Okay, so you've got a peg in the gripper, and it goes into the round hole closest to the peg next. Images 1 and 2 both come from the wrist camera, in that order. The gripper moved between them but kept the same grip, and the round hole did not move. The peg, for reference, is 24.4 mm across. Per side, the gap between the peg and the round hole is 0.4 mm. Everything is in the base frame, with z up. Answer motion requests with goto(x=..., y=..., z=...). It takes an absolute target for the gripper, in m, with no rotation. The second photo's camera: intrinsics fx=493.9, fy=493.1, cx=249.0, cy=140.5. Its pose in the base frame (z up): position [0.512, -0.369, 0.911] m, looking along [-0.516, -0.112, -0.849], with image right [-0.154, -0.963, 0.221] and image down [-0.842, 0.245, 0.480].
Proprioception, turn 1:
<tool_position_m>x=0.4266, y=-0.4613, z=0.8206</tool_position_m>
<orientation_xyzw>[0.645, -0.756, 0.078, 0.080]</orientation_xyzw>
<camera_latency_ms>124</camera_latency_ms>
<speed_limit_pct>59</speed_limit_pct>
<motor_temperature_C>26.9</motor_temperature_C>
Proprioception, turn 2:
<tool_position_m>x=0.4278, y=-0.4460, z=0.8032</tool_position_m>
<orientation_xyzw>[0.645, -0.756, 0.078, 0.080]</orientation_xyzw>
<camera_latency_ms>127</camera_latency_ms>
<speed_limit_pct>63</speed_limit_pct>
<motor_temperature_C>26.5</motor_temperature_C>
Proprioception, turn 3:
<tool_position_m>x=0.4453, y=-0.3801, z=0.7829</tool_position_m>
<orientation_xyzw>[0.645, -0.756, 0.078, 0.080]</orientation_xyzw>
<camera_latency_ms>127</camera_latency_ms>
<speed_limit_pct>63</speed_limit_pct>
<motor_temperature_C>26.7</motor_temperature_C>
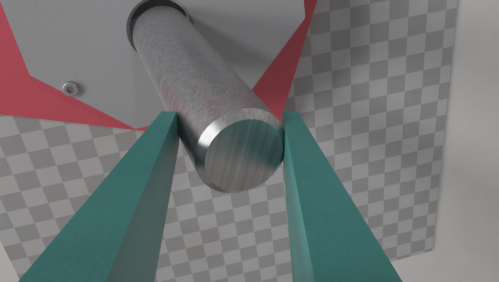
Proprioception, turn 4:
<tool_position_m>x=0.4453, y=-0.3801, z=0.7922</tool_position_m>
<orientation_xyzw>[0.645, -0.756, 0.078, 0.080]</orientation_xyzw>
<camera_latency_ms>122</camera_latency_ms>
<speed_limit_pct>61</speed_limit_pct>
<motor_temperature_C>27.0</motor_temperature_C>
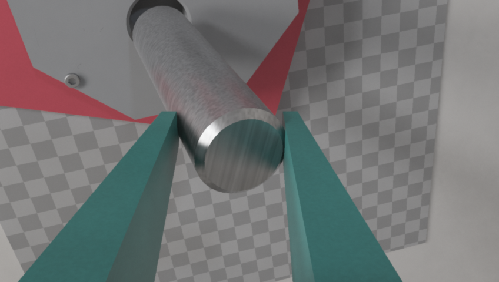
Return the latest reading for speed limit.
61%

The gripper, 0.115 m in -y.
goto(x=0.4453, y=-0.4951, z=0.7922)

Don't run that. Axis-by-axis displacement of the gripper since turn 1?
x=0.0187, y=0.0812, z=-0.0284

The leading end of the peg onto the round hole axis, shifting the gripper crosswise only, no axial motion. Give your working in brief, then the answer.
Now at x=0.4453, y=-0.3801, z=0.7922
Move by x=0.0013, y=-0.0001, z=0.0000
x: 0.4453 + 0.0013 = 0.4466
y: -0.3801 - 0.0001 = -0.3802
z: 0.7922 + 0.0000 = 0.7922
So: goto(x=0.4466, y=-0.3802, z=0.7922)
